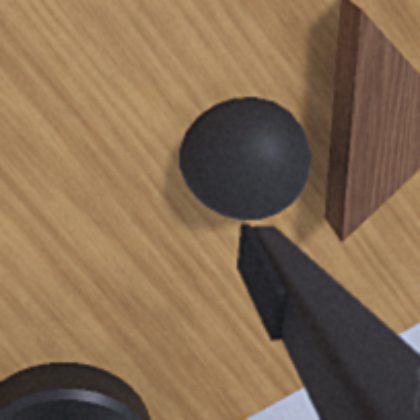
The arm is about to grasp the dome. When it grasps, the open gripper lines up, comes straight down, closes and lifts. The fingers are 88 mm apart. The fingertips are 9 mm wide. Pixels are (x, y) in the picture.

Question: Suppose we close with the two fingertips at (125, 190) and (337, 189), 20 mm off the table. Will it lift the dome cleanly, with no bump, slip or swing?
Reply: No
